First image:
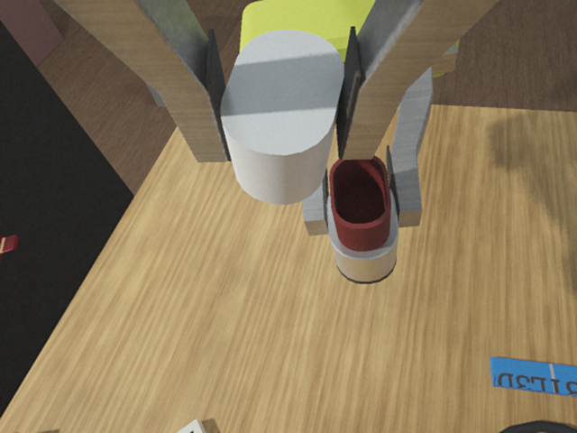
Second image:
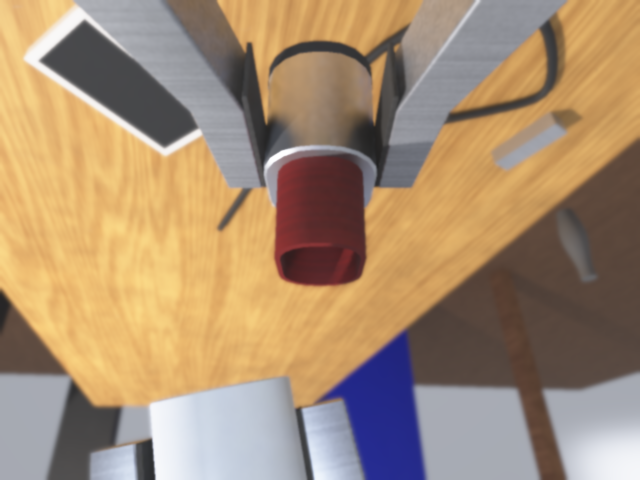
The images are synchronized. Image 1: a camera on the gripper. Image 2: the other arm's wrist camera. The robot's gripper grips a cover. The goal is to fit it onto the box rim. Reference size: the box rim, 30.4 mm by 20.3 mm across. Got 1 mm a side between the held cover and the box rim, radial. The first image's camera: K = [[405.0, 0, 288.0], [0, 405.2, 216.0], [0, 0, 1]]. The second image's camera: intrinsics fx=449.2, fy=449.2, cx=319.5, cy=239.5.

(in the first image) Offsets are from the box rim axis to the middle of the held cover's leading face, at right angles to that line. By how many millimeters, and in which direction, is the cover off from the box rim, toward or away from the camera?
3.3 mm away from the camera
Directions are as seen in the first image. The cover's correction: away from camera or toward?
Toward the camera.
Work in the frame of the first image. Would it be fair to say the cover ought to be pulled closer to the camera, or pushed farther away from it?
pulled
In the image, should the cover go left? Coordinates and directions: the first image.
No
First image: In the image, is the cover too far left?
Yes
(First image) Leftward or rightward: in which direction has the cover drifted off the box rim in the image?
Leftward
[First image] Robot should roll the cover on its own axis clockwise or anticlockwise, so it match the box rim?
anticlockwise
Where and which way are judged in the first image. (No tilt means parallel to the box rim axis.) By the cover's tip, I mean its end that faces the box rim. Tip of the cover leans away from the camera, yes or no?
Yes
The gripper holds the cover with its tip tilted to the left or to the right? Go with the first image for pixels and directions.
The tip is tilted to the left.
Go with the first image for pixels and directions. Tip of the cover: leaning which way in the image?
Left
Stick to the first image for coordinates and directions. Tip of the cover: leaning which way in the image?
Left
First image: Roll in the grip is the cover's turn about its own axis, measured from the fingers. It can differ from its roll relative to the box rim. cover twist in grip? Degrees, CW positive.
+14.9°
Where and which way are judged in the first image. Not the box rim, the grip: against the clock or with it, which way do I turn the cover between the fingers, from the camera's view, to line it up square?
against
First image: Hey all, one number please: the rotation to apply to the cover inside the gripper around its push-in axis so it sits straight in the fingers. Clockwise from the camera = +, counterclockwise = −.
-14.9°
